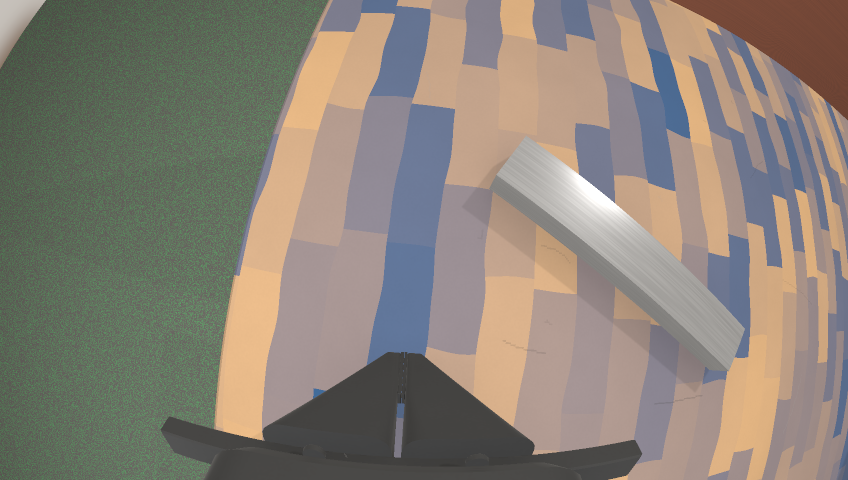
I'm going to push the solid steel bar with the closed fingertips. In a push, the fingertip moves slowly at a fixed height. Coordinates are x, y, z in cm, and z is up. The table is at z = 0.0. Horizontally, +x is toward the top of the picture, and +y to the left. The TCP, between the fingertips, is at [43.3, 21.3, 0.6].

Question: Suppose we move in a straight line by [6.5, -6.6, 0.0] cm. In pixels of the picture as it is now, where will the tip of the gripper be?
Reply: [576, 177]

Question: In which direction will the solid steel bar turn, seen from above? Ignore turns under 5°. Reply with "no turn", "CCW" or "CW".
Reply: CW

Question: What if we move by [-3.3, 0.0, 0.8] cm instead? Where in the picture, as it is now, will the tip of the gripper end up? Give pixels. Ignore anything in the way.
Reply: [403, 459]

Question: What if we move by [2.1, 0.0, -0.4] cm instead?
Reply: [406, 295]
